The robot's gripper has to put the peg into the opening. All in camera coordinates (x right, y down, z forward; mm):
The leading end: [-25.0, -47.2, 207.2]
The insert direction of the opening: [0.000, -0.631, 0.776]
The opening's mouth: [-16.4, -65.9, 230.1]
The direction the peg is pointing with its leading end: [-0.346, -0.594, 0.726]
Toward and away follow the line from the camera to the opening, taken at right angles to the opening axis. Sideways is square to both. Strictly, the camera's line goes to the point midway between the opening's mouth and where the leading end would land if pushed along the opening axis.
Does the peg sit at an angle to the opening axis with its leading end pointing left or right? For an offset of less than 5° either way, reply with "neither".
left
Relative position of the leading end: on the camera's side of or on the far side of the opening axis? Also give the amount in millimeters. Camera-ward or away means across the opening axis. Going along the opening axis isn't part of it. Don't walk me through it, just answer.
1.9 mm to the far side
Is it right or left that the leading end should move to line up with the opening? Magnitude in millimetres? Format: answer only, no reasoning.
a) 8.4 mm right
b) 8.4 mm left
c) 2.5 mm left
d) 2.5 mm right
a
